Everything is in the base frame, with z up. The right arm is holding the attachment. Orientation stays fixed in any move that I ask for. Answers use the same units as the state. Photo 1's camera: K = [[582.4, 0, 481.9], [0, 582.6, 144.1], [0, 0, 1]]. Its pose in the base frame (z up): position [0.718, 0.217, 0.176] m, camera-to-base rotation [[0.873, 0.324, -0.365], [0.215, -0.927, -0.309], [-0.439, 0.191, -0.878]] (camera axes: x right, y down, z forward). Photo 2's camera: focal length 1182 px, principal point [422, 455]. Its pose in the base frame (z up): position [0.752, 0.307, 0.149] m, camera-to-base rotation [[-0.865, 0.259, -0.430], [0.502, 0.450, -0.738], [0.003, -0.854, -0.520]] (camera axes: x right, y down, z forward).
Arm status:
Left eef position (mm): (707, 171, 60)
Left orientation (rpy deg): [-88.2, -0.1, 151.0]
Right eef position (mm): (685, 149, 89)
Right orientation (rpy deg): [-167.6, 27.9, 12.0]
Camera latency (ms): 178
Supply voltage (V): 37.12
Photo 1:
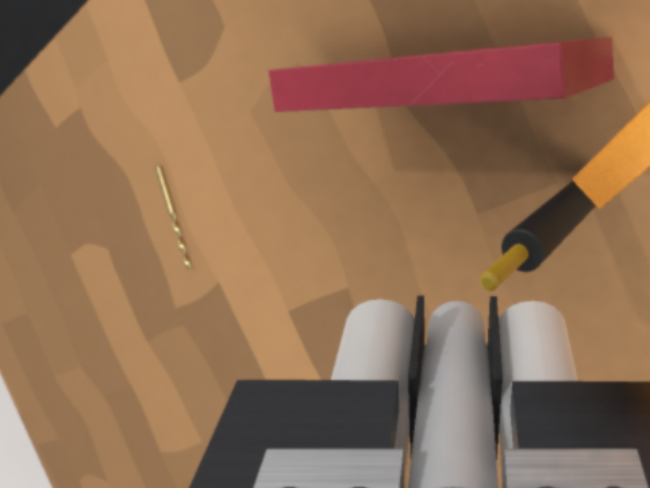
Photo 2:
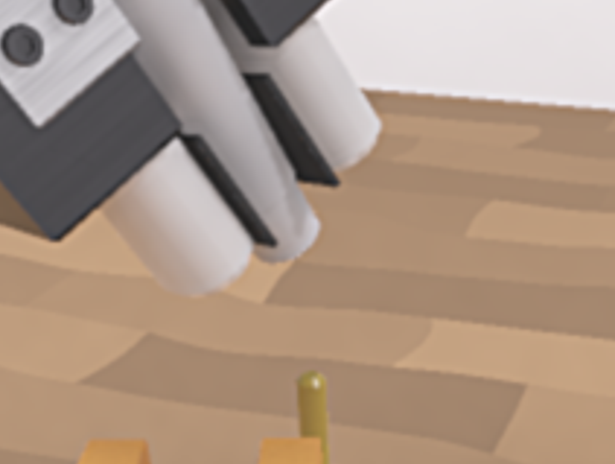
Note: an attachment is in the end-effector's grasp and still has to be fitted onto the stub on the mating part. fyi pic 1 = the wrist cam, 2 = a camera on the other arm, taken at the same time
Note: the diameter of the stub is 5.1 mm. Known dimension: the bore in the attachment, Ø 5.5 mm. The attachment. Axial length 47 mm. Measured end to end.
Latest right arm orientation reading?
[-167.6, 27.9, 12.0]
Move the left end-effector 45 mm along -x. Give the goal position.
(662, 171, 60)
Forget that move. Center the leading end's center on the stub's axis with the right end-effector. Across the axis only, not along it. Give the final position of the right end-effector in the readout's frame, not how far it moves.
(680, 144, 89)
